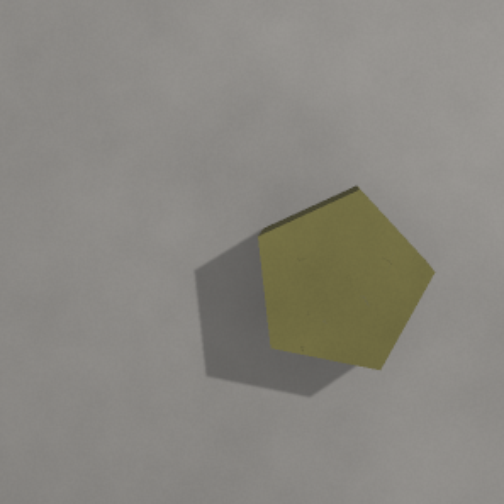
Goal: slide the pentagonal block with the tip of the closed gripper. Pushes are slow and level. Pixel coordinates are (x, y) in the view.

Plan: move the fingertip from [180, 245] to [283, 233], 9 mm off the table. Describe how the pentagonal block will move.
It slides, and turns clockwise by about 15° (seen from above).
